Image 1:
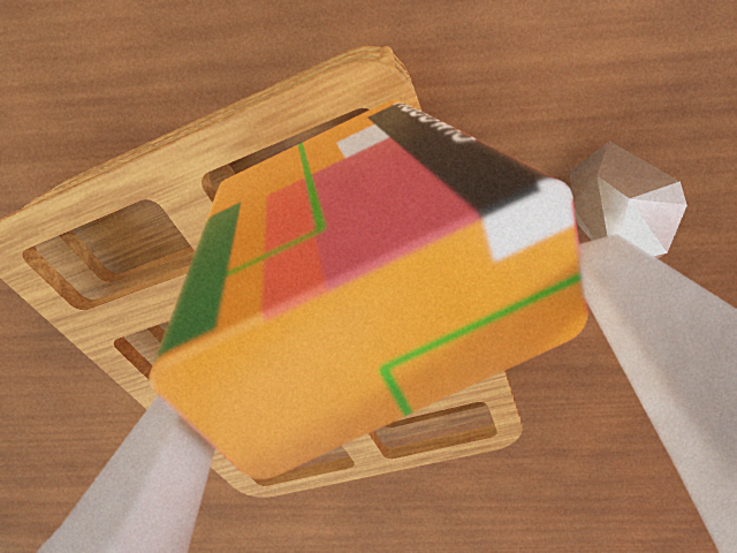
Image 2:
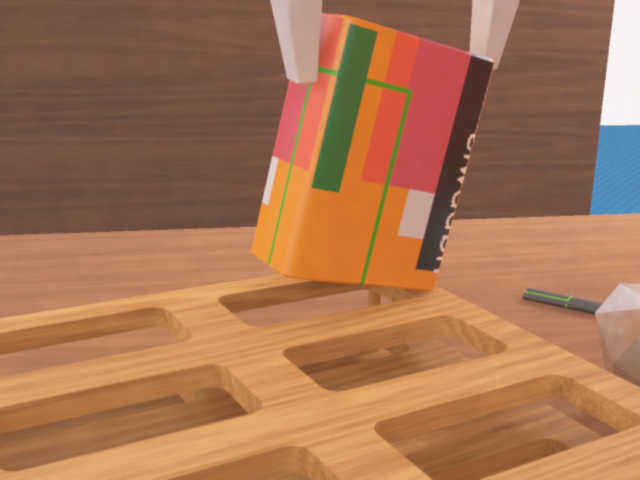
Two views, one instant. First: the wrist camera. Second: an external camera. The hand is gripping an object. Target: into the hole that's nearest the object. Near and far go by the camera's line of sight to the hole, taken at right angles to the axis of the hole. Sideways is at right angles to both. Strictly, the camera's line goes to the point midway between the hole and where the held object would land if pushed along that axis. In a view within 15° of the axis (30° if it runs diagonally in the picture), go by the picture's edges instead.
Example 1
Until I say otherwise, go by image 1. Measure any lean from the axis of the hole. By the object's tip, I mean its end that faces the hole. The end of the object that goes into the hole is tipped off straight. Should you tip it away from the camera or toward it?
toward

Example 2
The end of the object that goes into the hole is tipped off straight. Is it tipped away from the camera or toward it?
away

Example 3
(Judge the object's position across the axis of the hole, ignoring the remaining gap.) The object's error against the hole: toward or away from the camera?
Toward

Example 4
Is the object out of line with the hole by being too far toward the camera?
Yes

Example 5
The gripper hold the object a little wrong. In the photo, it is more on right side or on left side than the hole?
Right side

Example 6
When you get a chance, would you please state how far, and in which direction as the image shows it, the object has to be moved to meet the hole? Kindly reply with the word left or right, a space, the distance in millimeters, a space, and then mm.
left 7.5 mm

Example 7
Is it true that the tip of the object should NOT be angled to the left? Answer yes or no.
yes

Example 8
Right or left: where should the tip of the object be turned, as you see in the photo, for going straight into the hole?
right

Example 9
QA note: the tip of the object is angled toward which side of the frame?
Left
